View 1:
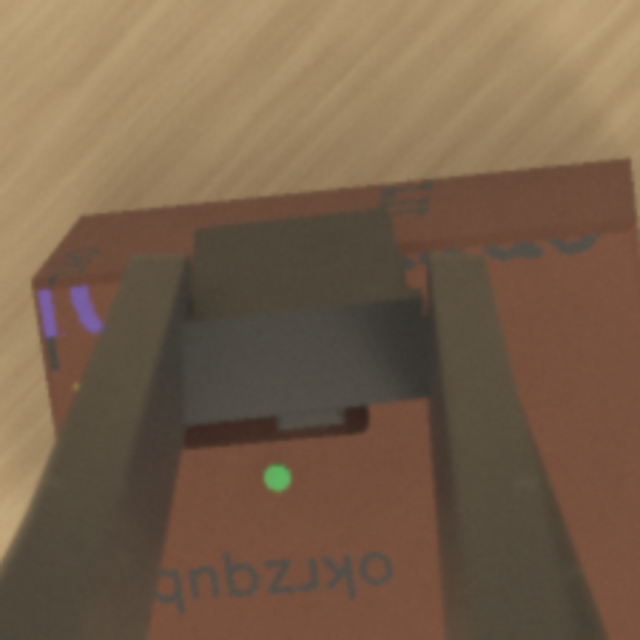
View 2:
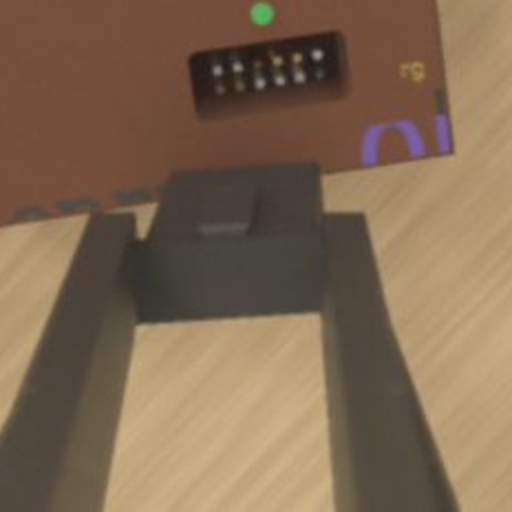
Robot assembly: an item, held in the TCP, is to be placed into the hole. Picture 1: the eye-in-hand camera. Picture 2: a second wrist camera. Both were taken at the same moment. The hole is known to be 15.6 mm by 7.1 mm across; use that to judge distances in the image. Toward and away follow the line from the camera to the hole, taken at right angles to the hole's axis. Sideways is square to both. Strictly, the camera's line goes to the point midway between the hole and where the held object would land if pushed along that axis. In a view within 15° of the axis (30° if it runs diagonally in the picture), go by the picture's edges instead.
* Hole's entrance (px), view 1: (266, 398)
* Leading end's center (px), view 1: (295, 257)
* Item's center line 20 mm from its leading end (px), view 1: (303, 349)
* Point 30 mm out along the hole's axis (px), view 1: (201, 573)
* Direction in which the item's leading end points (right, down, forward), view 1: [-0.06, -0.13, 0.99]
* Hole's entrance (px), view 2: (270, 76)
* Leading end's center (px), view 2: (246, 197)
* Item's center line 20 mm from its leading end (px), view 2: (230, 270)
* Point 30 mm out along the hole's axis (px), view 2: (307, 167)
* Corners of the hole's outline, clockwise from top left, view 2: (186, 53), (344, 28), (353, 98), (196, 123)
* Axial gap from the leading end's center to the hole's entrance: 1.2 mm
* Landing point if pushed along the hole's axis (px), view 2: (245, 193)
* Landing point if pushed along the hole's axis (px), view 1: (297, 252)
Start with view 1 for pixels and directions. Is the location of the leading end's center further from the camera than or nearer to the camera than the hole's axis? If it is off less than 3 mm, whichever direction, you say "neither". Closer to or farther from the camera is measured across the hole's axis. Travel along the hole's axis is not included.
Nearer
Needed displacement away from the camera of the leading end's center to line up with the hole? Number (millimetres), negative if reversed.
11.9
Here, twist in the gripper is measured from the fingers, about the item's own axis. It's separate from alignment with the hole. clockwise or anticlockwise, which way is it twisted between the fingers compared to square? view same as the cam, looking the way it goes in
anticlockwise
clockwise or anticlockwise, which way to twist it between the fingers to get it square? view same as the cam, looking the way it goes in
clockwise
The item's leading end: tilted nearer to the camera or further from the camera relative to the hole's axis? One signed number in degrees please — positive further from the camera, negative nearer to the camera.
3.2
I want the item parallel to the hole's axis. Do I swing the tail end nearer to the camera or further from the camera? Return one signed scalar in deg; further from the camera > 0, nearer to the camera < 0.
3.2
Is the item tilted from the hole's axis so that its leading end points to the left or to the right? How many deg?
Left, 8.3°
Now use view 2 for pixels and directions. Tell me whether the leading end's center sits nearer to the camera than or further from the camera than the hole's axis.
Further
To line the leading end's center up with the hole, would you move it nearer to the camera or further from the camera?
Nearer
